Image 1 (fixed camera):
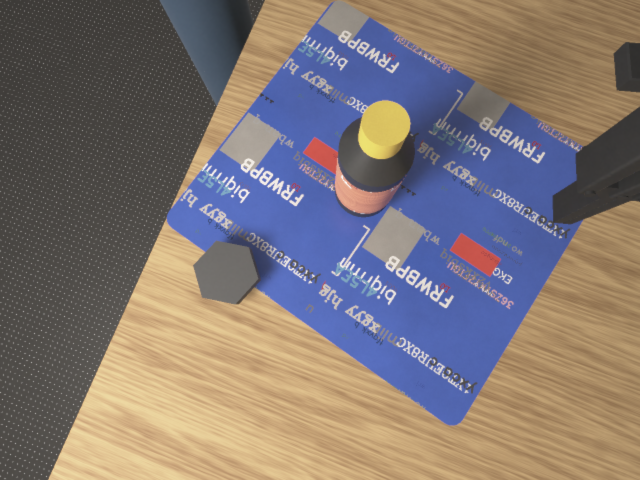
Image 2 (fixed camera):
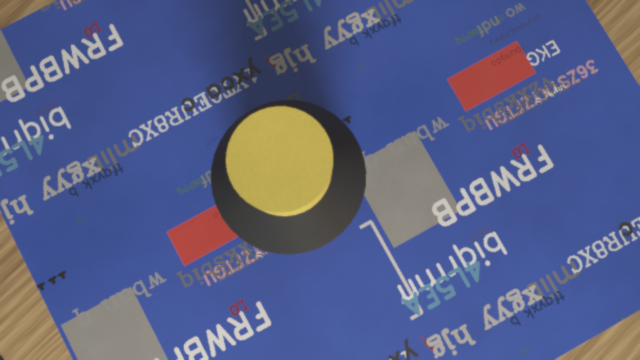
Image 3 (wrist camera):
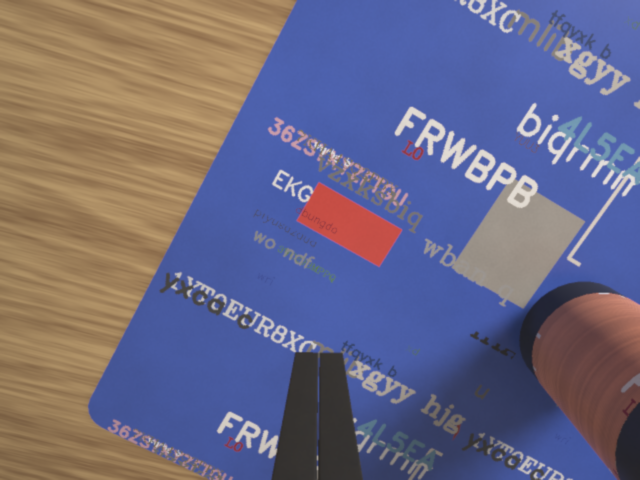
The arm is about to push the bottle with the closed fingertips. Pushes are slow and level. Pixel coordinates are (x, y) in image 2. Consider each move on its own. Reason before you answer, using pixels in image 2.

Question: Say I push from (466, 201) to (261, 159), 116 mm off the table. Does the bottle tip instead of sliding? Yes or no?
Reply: Center of mass: (293, 186)
The push is 116 mm up, and the edge of the base is 26 mm past the center of mass.
Tipping takes table friction over about 0.2, and most tables have more.
Answer: Yes

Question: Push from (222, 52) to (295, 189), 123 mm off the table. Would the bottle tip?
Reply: Center of mass: (293, 186)
The push is 123 mm up, and the edge of the base is 26 mm past the center of mass.
Tipping takes table friction over about 0.2, and most tables have more.
Answer: Yes.
